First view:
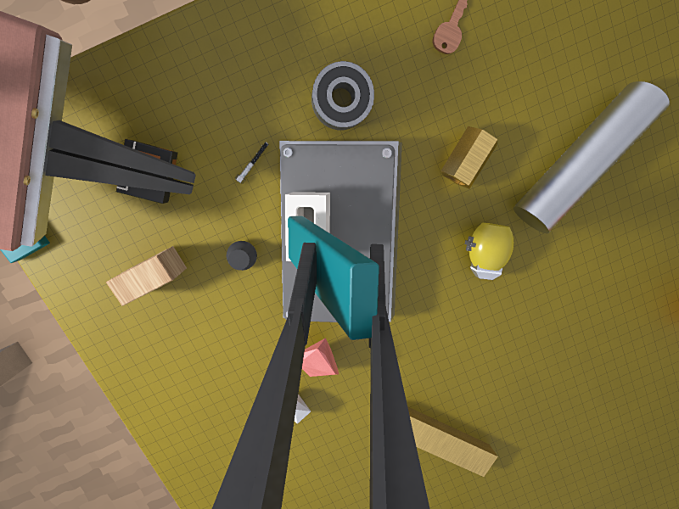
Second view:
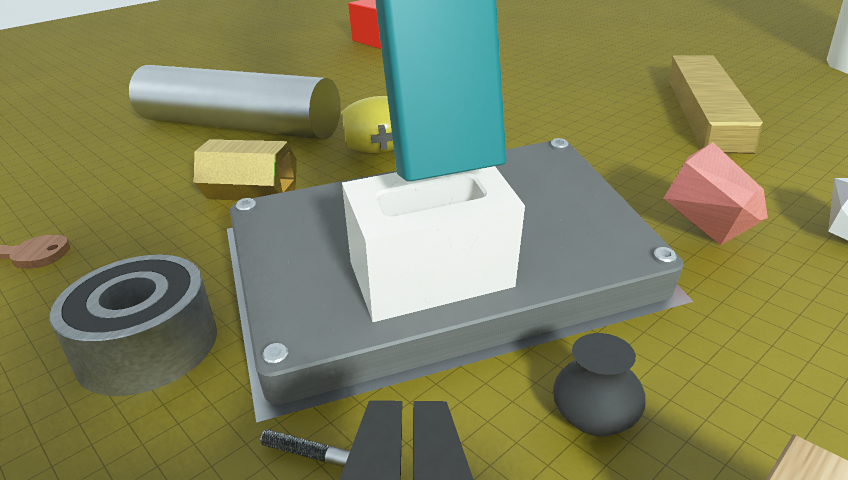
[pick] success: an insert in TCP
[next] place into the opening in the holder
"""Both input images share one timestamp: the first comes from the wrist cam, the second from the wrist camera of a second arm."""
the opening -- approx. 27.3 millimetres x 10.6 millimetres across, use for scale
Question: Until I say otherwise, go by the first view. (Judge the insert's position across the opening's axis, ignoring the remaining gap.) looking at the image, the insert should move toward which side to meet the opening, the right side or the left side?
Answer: the right side
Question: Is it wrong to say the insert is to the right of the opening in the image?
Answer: Yes
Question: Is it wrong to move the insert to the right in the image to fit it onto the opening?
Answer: No
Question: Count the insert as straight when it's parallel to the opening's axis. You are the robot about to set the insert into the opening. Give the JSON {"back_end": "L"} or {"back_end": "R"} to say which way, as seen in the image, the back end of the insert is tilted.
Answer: {"back_end": "R"}
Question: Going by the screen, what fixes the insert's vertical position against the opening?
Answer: Bring it higher
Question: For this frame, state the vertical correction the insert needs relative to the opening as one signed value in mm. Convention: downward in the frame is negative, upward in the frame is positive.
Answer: +4.0 mm
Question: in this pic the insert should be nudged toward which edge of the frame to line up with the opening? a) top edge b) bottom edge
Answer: a
